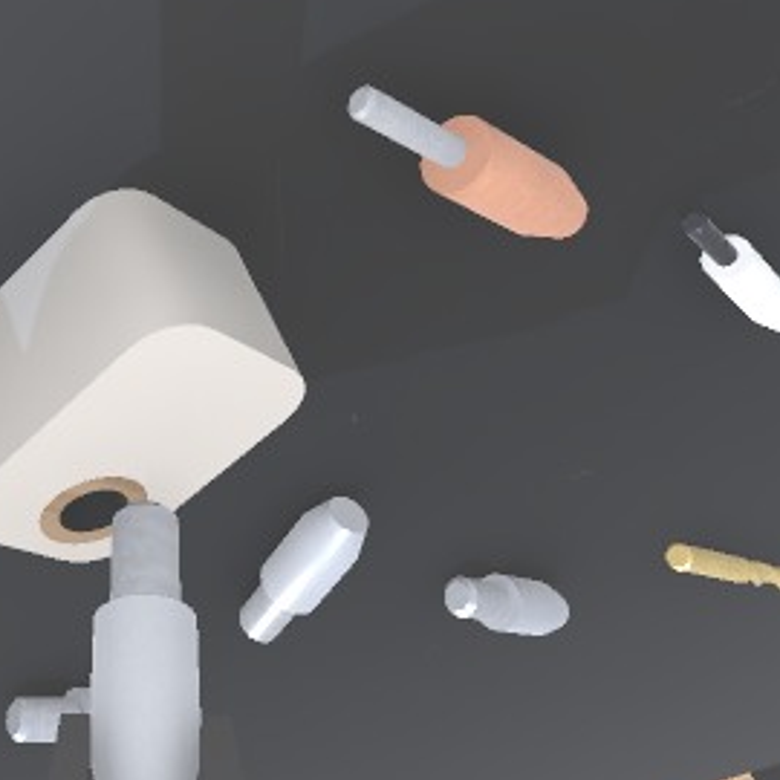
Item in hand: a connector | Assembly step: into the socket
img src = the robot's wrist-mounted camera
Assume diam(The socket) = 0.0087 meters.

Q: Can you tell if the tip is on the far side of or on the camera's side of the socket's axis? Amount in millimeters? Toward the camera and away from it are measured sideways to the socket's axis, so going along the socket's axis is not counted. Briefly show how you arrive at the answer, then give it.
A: Tip at (145, 513), socket at (94, 511)
Gap along the axis ≈ 0.9 mm
Pushed straight in, it lands at (143, 507)
Its miss has a component of 11.9 px away from the camera
Scale that way ≈ 4.35 px/mm
Offset = 11.9 / 4.35 = 2.7 mm
So: far side, 2.7 mm
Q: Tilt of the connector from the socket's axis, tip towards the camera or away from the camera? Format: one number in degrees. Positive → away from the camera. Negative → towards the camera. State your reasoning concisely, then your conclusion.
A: If it were straight, the connector would be seen about 59° from end-on
It's seen about 57° from end-on
Its back end leans 59 - 57 = 2° towards the camera, so its tip points away from the camera
So: 2
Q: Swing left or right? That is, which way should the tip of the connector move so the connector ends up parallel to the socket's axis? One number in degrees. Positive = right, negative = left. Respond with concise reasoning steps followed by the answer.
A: Tip at (145, 513)
20 mm back along its center line: (145, 671)
If it were straight, that would be at (196, 665)
The difference has a component of 50.6 px left
At about 9.14 px/mm, that's 50.6 / 9.14 = 5.5 mm
Its back end leans asin(5.5 / 20) = 16° that way, so its tip points right
So: -16
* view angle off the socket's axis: 58°
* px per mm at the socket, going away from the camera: 4.4
